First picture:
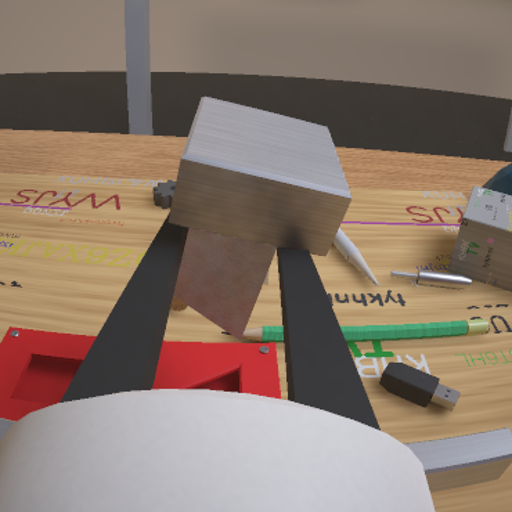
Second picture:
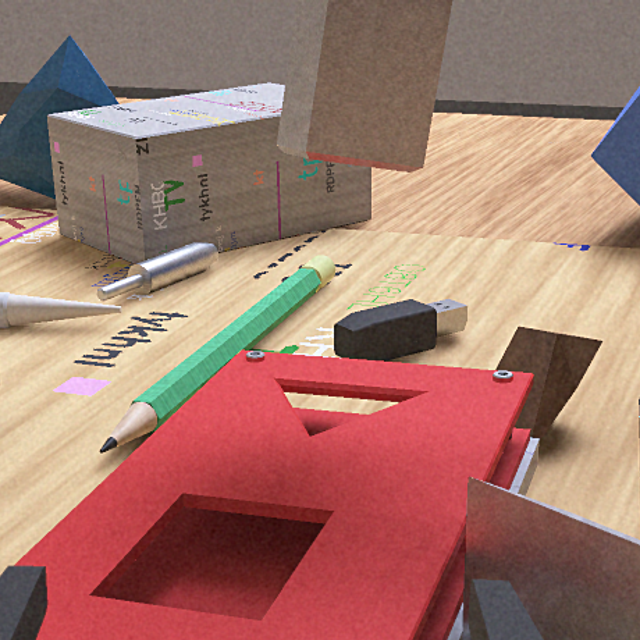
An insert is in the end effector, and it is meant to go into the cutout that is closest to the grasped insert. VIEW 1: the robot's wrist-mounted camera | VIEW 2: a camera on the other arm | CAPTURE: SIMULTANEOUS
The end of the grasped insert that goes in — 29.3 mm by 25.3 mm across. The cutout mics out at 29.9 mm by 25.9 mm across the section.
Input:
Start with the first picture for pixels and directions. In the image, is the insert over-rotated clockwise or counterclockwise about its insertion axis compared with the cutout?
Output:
clockwise
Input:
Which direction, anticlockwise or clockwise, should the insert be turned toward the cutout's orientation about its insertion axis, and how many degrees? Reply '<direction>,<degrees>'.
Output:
anticlockwise,2
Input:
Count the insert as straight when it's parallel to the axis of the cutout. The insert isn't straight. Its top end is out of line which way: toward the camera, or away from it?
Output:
toward
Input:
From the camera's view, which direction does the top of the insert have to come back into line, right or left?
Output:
Left
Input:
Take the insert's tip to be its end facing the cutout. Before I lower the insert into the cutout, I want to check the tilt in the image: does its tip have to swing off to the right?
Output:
Yes
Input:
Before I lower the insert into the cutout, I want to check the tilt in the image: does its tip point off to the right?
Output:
No
